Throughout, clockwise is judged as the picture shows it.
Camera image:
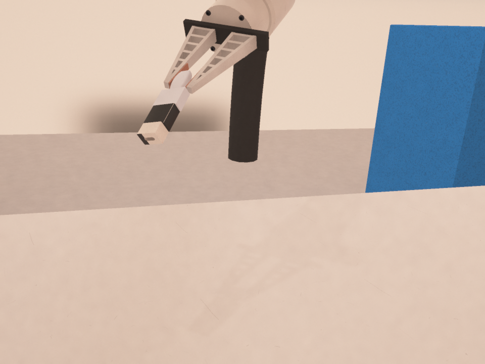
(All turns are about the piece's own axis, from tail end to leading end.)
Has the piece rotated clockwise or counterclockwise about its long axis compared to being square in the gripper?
counterclockwise
